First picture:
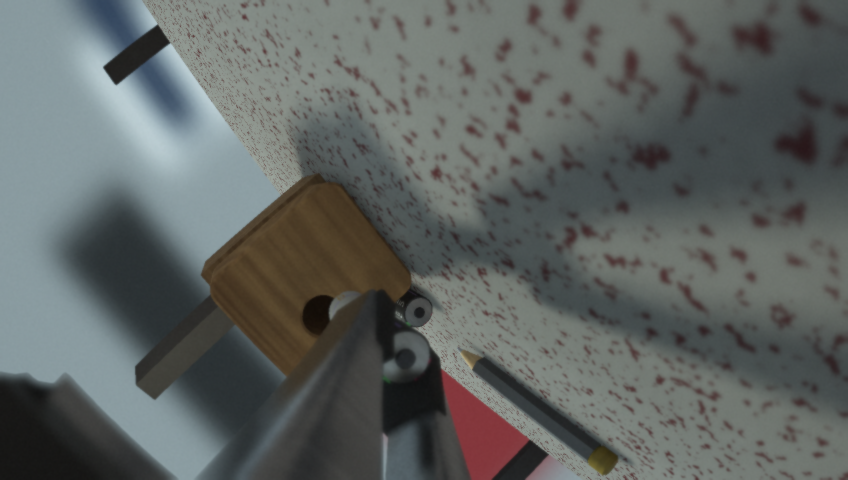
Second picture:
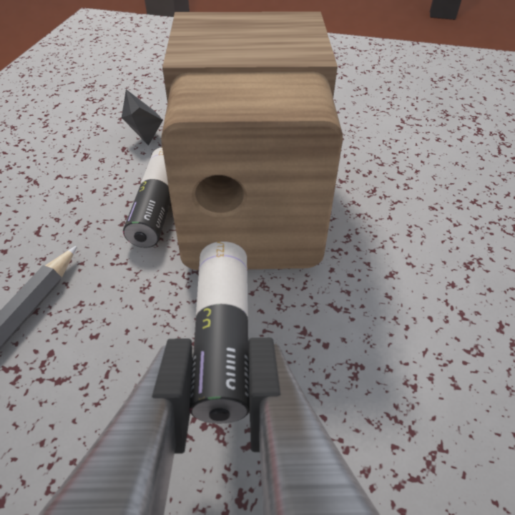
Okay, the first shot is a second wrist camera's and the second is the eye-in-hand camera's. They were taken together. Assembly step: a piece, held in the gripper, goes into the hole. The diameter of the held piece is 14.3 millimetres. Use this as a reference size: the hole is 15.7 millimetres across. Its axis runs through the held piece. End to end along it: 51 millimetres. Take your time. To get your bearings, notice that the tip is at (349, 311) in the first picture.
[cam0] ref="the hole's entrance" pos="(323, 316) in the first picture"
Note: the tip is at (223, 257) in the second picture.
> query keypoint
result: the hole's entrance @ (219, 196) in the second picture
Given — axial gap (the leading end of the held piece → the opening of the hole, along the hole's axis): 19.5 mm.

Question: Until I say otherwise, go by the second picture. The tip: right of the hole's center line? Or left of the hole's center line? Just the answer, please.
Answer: Right
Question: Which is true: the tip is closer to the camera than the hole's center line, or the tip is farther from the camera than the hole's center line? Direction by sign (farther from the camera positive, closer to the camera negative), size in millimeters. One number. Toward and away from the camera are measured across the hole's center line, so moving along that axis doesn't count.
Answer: 8
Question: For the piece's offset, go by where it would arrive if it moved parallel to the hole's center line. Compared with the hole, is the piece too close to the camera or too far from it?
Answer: Too far
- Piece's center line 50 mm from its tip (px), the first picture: (404, 357)
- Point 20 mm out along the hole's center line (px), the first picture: (335, 330)
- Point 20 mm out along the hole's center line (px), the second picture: (217, 240)
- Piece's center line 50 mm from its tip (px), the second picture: (219, 412)
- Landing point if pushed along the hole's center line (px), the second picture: (224, 214)
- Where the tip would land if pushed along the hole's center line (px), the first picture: (336, 299)
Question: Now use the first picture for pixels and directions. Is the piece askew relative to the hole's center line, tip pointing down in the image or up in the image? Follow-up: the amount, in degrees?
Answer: 0°
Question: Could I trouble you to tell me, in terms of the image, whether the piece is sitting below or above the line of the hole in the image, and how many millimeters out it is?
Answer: Above, 6 mm
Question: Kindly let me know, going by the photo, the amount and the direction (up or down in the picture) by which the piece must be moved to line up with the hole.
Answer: Down, 6 mm
